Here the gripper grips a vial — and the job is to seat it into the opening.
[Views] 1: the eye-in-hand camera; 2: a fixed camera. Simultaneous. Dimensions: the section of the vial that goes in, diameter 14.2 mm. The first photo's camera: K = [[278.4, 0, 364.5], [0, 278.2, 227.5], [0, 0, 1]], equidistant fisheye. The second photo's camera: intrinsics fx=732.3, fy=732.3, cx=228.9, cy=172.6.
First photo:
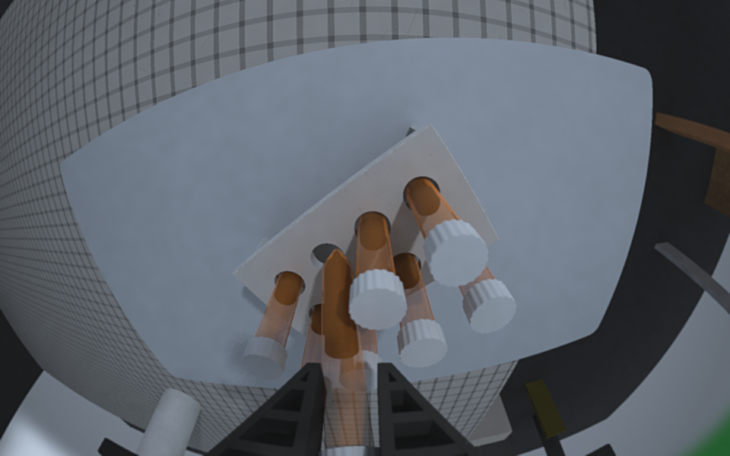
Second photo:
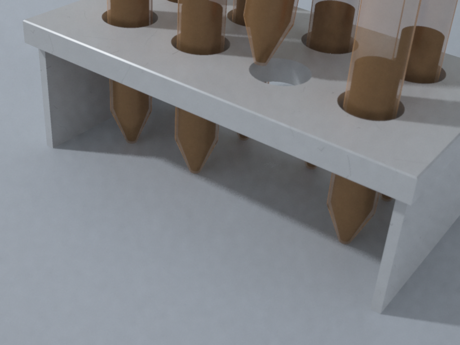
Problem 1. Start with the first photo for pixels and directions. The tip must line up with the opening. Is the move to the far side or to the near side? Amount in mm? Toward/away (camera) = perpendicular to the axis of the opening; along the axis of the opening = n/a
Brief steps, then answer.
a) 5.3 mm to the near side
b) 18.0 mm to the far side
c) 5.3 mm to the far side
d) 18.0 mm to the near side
The first photo: tip at (336, 251), opening at (327, 258)
The second photo: tip at (260, 63), opening at (280, 71)
Let g be the gap along the axis, d the offset away from the first photo's camera, and s the offset to the right in the first photo
s ≈ 3.8 mm
In the first photo it looks -4.3 mm out along the axis: 0.54 g + 0.84 d - 0.02 s = -4.3
In the second photo it looks 1.6 mm out along the axis: 0.9 g + 0.08 d + 0.42 s = 1.6
Solving: g = 0.5 mm, d = -5.3 mm
Final answer: c

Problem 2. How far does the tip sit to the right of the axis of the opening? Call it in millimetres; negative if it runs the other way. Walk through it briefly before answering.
Tip at (336, 251), opening at (327, 258)
Gap along the axis ≈ 0.4 mm
Pushed straight in, it lands at (336, 251)
Its miss has a component of 7.5 px right
Scale that way ≈ 1.97 px/mm
Offset = 7.5 / 1.97 = 3.8 mm
Final answer: 3.8

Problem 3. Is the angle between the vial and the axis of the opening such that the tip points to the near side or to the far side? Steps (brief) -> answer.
If it were straight, the vial would be seen about 31° from end-on
It's seen about 38° from end-on
Its rear end leans 38 - 31 = 7° to the far side, so its tip points to the near side
Final answer: near side

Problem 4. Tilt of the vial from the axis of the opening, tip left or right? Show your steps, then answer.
Tip at (336, 251)
50 mm back along its center line: (340, 334)
If it were straight, that would be at (325, 323)
The difference has a component of 17.5 px right
At about 2.77 px/mm, that's 17.5 / 2.77 = 6.3 mm
Its rear end leans asin(6.3 / 50) = 7° that way, so its tip points left
Final answer: left
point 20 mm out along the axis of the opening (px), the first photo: (323, 281)
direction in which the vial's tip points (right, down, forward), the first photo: [-0.11, -0.55, 0.83]
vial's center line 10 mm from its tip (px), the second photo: (266, 29)
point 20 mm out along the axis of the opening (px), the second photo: (287, 3)
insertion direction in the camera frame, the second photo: [-0.06, 0.83, 0.55]
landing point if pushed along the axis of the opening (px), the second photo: (260, 65)
